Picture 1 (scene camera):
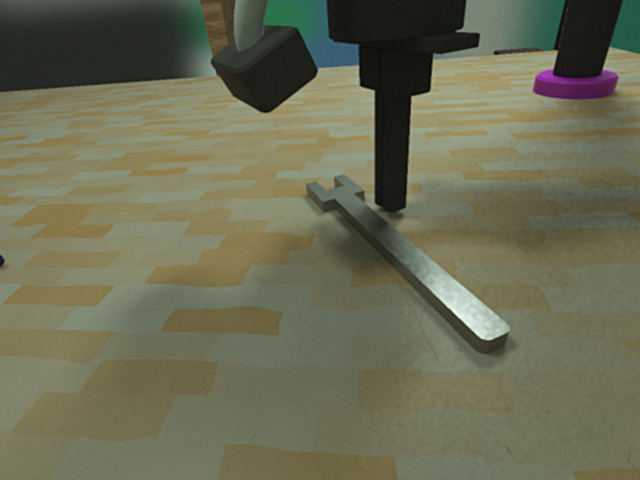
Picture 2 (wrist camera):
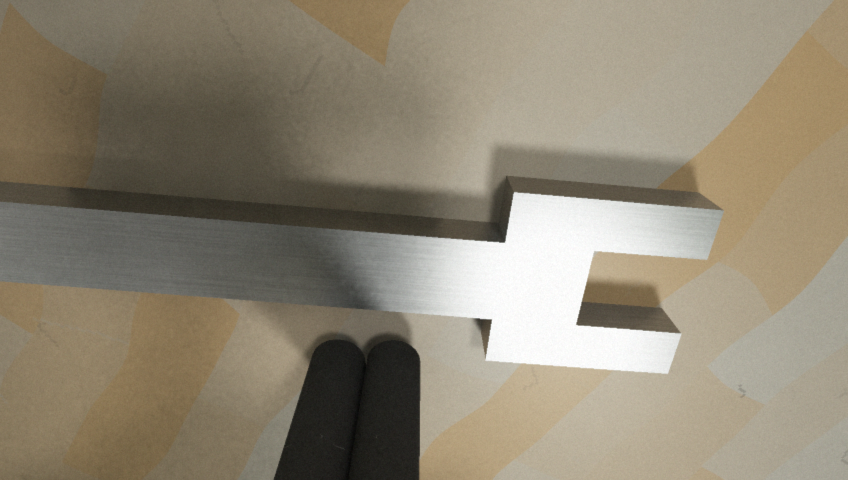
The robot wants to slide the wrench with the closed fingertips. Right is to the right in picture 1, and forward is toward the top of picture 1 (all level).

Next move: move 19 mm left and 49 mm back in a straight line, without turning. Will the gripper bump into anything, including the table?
Yes.
